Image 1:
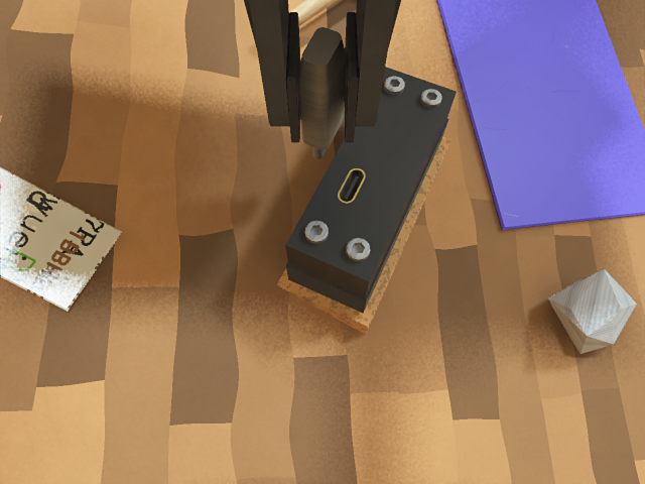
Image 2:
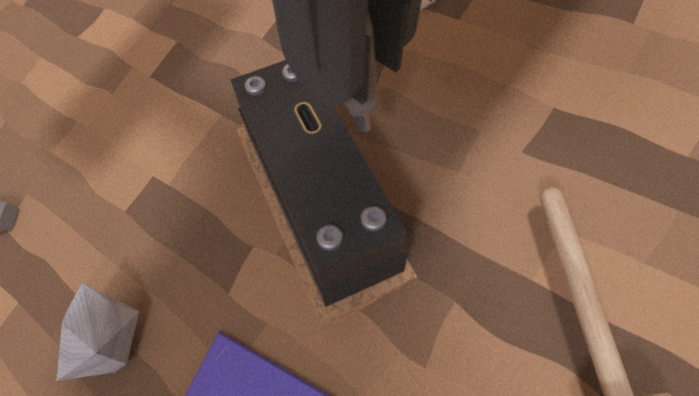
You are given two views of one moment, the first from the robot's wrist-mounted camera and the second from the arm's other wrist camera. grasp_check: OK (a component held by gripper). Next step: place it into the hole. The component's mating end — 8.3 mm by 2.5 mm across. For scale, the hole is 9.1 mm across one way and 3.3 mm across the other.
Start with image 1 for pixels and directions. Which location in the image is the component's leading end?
(323, 145)
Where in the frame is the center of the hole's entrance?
(351, 185)
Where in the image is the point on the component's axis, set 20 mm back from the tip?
(322, 93)
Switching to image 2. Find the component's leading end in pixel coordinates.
(360, 120)
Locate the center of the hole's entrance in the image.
(307, 117)
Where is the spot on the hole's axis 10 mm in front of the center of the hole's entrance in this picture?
(302, 88)
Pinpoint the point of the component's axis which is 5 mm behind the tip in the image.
(358, 105)
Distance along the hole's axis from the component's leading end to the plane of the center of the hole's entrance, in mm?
0.8 mm
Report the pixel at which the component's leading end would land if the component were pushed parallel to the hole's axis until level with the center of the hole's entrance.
(360, 122)
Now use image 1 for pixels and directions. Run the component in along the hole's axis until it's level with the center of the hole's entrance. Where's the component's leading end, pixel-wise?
(323, 147)
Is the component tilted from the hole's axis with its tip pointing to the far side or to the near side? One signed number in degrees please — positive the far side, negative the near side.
5
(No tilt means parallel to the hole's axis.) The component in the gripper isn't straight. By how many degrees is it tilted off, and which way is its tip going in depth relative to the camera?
5°, tip away from the camera
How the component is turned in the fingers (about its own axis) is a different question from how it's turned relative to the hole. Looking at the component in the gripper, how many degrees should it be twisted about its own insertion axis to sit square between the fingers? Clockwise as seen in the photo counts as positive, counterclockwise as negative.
-25°
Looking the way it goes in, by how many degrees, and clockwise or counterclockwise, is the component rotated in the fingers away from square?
It's rotated 25° clockwise away from square.
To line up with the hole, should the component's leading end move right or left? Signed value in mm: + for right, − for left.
7.1
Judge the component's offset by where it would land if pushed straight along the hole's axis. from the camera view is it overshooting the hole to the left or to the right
to the left
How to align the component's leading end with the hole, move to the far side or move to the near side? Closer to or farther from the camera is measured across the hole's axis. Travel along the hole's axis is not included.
Near side
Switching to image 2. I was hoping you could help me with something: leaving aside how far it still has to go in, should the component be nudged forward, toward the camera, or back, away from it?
back
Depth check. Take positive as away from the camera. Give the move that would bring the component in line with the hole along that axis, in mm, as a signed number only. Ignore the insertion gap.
+3.0
